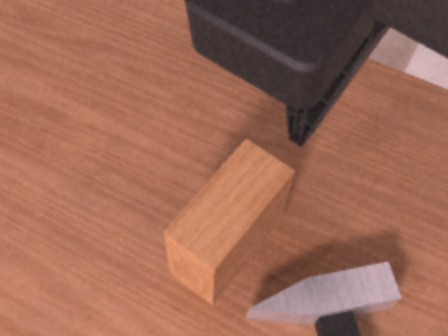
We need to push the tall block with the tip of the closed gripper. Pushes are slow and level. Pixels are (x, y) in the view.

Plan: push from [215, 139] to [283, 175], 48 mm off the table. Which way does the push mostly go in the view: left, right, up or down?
right

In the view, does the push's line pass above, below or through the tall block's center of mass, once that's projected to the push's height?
Above it

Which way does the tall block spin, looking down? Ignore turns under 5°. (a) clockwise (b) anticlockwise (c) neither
a
